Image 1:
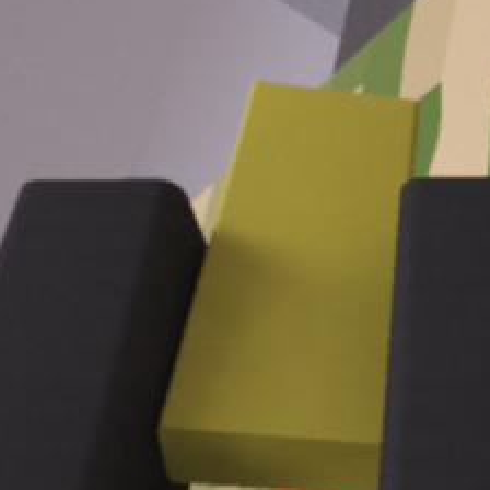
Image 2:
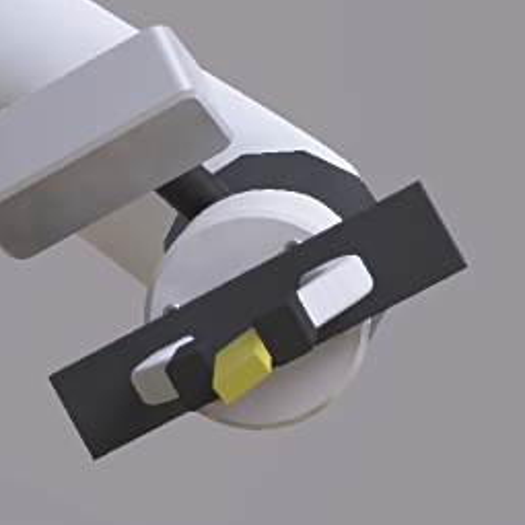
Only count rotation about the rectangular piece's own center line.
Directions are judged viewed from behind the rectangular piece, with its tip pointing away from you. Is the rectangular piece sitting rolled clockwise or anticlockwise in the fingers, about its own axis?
Clockwise
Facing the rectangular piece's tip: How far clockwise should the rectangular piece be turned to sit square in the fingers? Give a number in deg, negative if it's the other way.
+8.9
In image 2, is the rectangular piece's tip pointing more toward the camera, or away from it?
Toward
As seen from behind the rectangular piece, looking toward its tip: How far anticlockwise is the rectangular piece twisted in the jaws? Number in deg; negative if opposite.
-8.9
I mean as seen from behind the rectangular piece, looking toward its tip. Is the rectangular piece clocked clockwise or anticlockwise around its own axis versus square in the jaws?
Clockwise
